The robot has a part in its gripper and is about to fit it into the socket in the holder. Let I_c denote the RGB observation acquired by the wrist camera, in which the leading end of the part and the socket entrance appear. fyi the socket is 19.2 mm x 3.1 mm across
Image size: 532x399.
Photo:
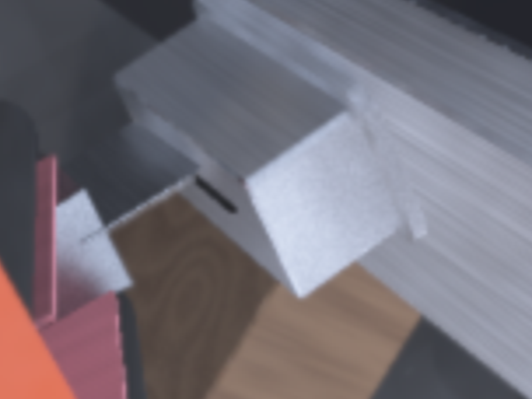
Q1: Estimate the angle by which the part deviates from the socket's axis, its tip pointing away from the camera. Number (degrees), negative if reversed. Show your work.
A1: If it were straight, the part would be seen about 79° from end-on
It's seen about 77° from end-on
Its back end leans 79 - 77 = 2° closer to the camera, so its tip points farther from the camera
Answer: 2
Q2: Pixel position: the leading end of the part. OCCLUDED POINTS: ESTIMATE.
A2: (172, 152)
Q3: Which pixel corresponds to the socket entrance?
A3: (199, 181)
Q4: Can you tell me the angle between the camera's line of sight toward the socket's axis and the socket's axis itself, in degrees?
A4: 79
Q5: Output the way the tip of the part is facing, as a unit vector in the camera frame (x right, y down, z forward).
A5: [0.84, -0.50, 0.19]
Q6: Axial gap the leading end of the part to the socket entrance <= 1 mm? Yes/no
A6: Yes
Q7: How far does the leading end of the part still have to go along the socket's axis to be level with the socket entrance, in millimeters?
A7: 0.3 mm
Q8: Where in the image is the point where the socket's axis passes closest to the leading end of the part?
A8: (197, 183)
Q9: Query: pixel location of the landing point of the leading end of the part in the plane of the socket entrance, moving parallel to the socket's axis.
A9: (173, 151)
